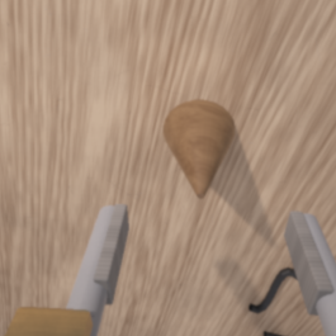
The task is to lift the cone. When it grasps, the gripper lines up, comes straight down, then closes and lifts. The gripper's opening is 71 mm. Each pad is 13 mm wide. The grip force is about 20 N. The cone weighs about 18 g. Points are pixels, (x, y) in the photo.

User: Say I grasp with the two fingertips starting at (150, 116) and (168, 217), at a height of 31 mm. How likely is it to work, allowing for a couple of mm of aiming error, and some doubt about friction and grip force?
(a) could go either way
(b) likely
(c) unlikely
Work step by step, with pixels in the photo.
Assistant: Way in: clear.
Between the pads: nothing. They close 5 mm to the side of it.
Answer: c
